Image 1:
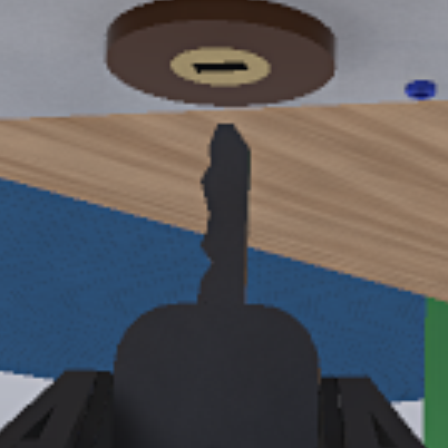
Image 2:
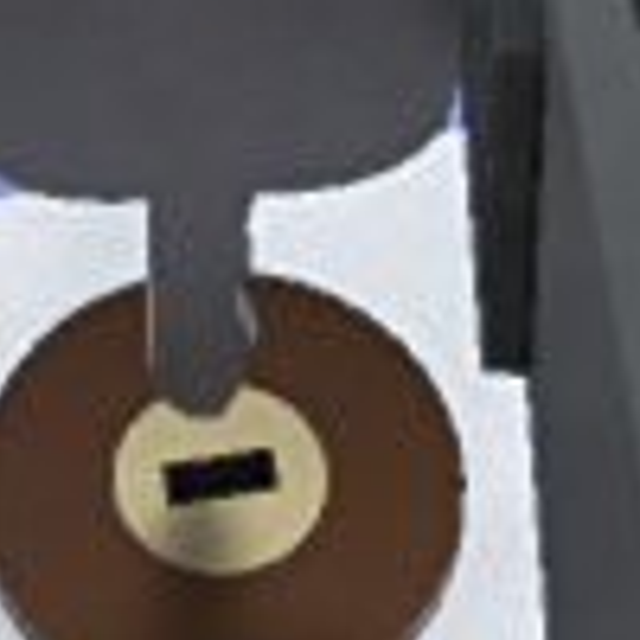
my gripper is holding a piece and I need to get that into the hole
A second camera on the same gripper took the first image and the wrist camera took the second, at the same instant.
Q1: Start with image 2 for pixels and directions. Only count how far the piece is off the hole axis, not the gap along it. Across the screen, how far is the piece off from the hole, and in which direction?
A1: 1 mm to the left
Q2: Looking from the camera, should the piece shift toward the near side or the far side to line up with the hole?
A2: Near side
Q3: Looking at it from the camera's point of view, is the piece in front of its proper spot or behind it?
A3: behind
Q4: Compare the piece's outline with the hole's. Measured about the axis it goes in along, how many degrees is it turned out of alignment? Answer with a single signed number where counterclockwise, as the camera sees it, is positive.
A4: -6 degrees
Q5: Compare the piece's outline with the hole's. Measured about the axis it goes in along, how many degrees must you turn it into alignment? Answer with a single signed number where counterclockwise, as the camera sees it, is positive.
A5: +6 degrees
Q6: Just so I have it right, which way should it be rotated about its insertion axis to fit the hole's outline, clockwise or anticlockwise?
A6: Anticlockwise
